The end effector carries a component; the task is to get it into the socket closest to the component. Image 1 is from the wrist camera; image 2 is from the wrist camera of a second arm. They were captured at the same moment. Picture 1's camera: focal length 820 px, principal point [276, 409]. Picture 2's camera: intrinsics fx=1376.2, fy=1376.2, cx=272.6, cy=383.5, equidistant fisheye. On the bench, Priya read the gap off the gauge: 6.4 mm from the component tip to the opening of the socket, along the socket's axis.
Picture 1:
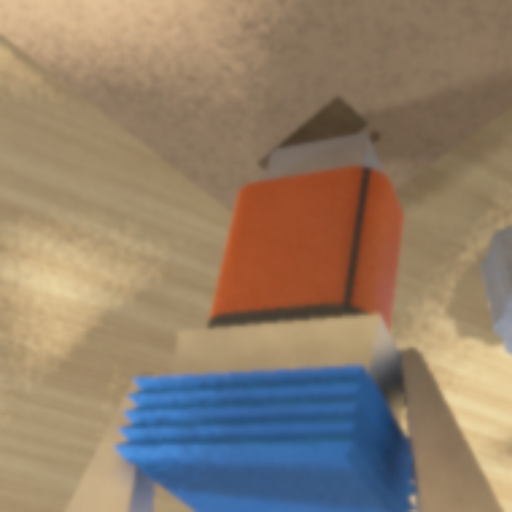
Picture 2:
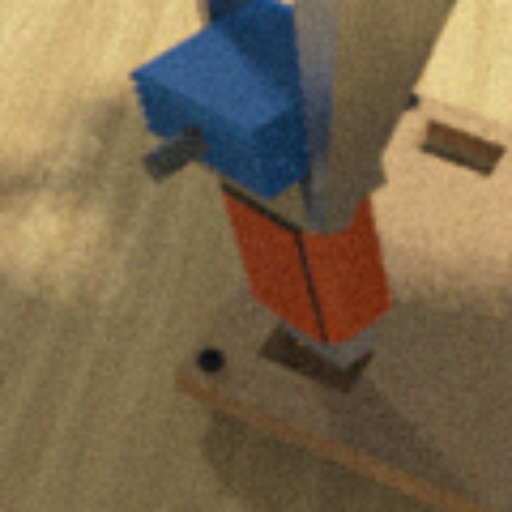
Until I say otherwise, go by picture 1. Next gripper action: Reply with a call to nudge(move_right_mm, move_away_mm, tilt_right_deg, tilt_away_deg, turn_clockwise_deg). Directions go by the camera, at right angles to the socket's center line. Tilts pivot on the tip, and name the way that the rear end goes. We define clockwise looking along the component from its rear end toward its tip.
nudge(-1.9, 2.4, 11, -10, -22)

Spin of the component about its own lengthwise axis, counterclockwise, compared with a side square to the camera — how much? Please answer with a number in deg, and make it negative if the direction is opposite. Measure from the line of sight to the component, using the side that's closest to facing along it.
+27

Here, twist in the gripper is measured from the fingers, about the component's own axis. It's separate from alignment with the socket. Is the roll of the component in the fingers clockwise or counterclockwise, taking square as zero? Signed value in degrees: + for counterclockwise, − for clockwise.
+15
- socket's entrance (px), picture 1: [317, 150]
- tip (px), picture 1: [328, 159]
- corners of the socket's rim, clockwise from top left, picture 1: [256, 163], [338, 94], [381, 137], [299, 199]
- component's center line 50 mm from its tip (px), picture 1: [287, 395]
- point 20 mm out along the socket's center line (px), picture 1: [322, 218]
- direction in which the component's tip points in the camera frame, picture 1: [0.16, -0.89, 0.42]
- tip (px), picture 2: [331, 336]
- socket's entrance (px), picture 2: [315, 354]
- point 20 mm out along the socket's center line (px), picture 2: [320, 287]
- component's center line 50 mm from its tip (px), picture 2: [279, 137]
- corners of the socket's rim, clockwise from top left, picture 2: [284, 315], [375, 353], [347, 394], [255, 354]
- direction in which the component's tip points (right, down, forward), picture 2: [0.21, 0.69, 0.69]
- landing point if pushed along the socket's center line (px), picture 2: [329, 357]
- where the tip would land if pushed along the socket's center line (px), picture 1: [326, 139]

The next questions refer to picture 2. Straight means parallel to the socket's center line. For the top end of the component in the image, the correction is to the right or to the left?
right

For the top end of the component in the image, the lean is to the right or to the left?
left
